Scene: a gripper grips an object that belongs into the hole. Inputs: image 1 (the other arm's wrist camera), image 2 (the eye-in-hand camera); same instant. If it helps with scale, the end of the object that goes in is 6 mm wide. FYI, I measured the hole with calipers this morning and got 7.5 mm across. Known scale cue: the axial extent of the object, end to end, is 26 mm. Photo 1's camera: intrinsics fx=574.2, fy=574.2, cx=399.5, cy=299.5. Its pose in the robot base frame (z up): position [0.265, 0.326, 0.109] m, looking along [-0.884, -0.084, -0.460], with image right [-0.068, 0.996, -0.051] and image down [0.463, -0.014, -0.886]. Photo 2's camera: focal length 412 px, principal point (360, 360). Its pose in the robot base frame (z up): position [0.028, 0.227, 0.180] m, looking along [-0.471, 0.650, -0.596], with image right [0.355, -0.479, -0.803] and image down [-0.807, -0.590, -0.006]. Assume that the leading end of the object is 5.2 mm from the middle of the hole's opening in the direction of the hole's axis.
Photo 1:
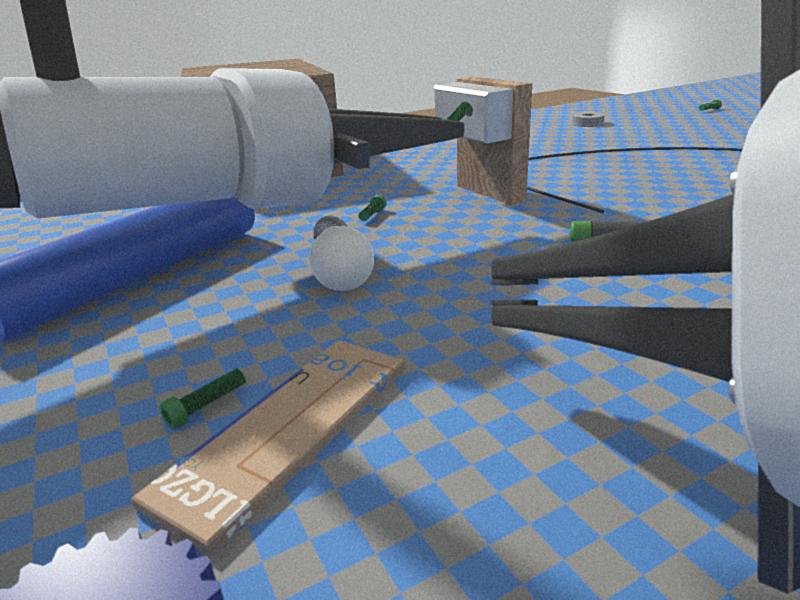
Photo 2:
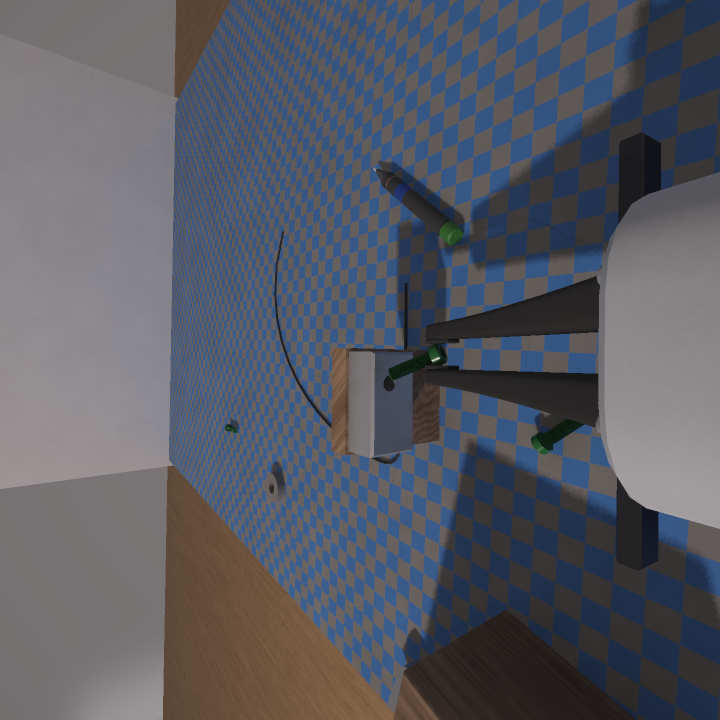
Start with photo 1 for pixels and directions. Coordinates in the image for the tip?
(466, 106)
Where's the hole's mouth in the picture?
(468, 110)
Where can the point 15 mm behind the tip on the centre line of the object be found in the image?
(453, 120)
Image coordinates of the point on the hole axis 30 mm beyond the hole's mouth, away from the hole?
(423, 117)
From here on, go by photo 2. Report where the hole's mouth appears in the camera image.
(389, 383)
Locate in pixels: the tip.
(391, 374)
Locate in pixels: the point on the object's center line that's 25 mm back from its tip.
(440, 353)
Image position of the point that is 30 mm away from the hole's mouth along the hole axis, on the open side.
(437, 387)
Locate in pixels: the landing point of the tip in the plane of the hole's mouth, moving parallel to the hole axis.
(384, 374)
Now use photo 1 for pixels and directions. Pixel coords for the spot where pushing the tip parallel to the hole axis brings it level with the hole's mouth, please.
(473, 104)
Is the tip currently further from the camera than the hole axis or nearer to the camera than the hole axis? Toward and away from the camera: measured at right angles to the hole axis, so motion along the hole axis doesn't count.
nearer
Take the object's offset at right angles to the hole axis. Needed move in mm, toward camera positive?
-5.0 mm
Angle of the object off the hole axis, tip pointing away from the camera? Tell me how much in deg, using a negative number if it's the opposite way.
19.1
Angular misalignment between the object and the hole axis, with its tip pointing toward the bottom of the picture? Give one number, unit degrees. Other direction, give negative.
-23.4
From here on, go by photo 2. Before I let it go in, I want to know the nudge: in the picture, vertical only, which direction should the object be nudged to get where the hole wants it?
Down
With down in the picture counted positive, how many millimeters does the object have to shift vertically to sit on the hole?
4.2 mm
